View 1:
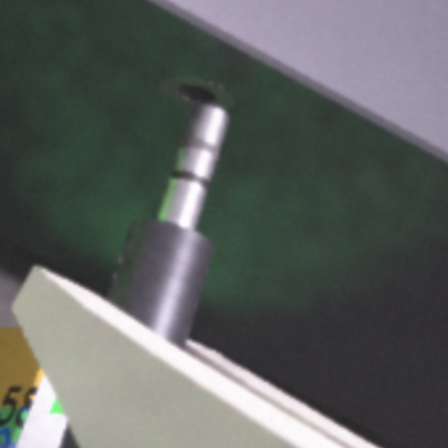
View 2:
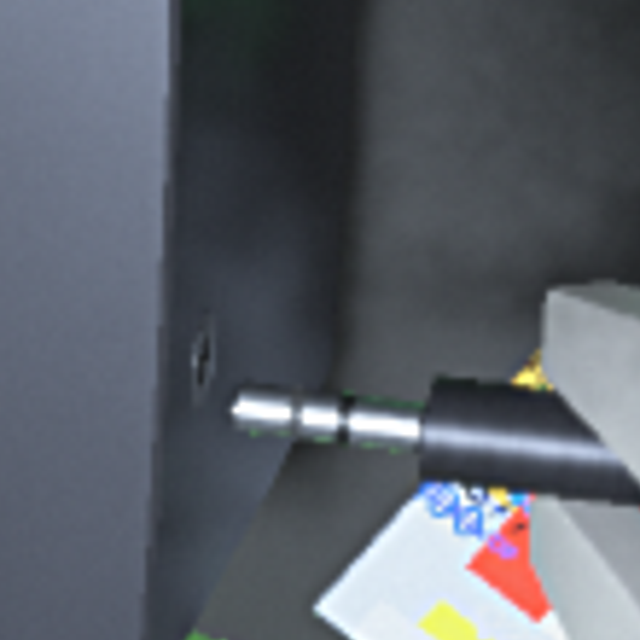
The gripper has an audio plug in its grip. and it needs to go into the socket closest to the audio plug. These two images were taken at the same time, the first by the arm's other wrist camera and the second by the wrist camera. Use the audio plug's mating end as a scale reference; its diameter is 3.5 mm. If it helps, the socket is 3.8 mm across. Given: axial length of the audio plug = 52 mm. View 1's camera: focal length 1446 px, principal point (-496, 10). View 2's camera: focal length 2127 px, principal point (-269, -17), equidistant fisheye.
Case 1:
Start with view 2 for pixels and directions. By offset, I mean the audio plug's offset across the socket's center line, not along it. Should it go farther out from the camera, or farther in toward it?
Farther out from the camera, 4.3 mm.
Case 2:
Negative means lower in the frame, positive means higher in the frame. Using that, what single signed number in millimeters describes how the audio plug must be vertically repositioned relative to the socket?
+2.9 mm
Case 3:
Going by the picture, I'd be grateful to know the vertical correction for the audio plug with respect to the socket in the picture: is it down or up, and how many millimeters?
Up, 2.9 mm
